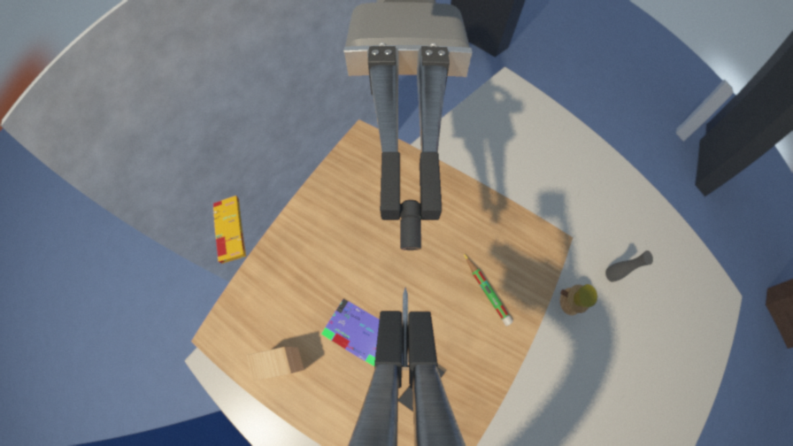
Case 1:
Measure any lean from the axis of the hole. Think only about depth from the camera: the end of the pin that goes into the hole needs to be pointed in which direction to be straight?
Toward the camera

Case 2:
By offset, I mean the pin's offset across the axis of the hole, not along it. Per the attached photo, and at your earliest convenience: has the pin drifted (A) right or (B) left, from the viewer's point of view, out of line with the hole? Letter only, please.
B

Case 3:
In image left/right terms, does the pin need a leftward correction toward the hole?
No

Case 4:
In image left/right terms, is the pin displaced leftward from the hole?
Yes
